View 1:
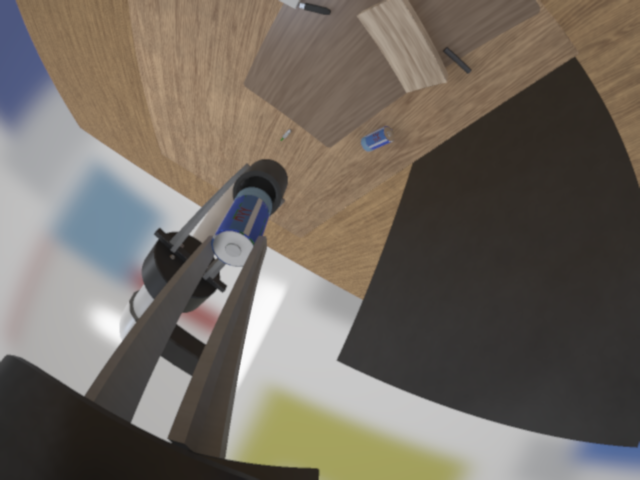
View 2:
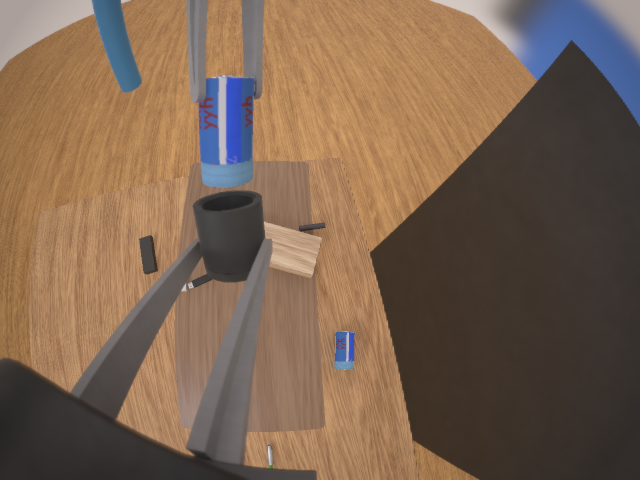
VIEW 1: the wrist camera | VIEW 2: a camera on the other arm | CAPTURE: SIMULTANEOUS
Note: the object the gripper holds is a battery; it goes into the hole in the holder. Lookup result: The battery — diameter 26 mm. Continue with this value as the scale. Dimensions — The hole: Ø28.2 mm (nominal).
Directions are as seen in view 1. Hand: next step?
Swing the battery's tail end 6.8° toward the top of the picture, pivoting on its leading end. Shift the battery 2.3 mm toward the top of the picture. Then slide it straight in.
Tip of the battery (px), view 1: (253, 204)
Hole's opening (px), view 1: (256, 195)
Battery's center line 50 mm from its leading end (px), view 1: (233, 249)
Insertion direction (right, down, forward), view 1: [0.02, -0.48, 0.88]
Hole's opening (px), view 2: (227, 200)
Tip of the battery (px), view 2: (227, 179)
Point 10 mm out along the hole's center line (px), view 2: (225, 181)
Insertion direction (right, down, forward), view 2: [0.00, 0.90, 0.43]
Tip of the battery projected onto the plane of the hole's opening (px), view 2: (230, 200)
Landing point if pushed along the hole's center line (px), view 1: (257, 198)
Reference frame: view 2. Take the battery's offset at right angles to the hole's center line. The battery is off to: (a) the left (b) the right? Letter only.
b
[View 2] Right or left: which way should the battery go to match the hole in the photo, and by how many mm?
Left, 1.5 mm
